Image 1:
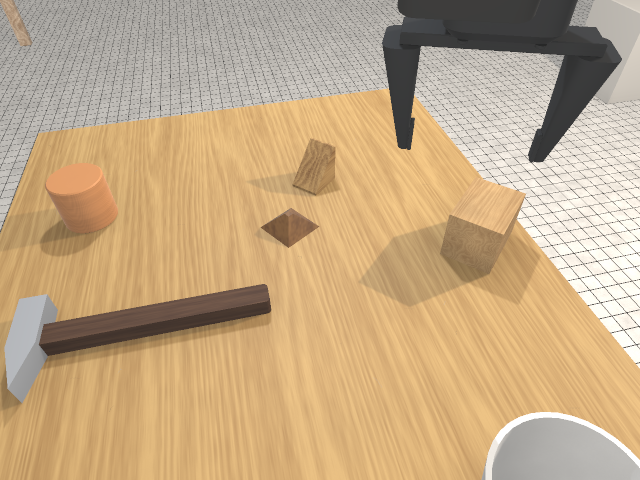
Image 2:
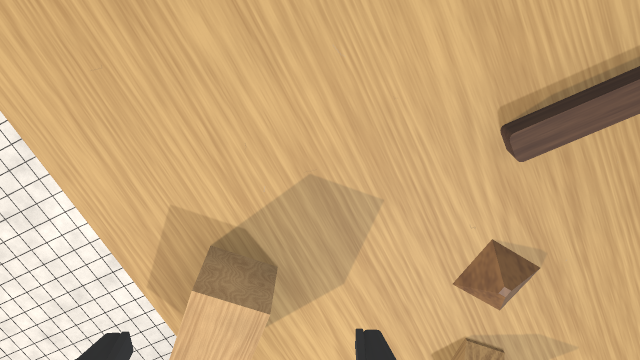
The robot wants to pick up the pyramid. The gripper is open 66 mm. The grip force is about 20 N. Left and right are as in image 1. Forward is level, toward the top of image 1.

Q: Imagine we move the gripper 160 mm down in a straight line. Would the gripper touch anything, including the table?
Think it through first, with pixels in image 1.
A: Path of the gripper's tip: (468, 152) to (427, 318)
Height above the table: 179 mm to 18 mm
Nothing is in the way.
Answer: No.
